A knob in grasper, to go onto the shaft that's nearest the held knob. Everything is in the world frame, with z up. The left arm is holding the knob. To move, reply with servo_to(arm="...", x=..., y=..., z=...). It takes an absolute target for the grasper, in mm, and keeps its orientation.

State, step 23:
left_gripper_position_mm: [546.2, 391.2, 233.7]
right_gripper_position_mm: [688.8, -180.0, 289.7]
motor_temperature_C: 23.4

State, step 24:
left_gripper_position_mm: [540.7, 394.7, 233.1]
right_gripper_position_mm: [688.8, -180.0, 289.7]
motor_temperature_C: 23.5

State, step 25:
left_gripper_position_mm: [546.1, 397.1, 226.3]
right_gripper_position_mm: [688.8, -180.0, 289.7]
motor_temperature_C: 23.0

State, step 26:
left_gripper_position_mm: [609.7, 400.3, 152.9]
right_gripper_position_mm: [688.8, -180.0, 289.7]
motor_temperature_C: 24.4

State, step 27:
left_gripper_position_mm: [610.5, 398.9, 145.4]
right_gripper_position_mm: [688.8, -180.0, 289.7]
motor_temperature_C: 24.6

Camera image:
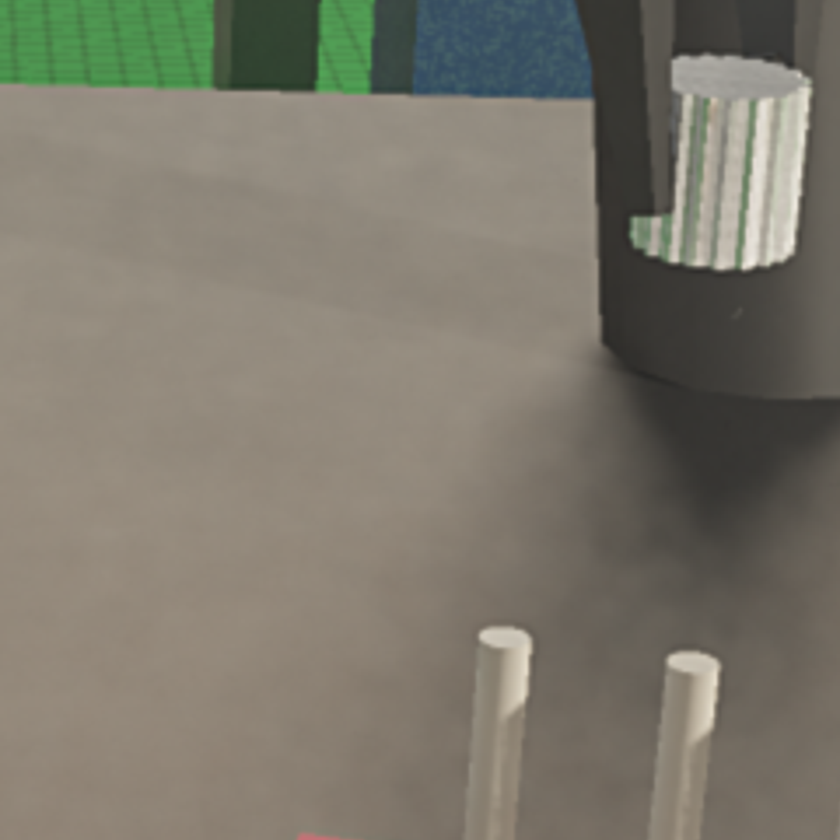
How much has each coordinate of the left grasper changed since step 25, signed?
[64.4, 1.8, -80.9]
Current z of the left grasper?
145.4 mm
